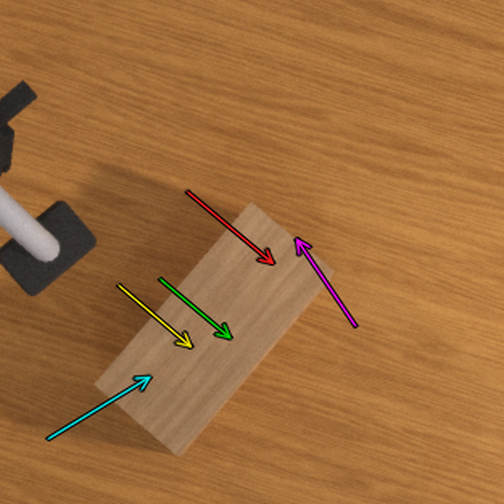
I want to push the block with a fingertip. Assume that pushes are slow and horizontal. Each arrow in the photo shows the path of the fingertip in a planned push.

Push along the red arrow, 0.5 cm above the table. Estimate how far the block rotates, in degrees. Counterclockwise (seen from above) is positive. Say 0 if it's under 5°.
-21
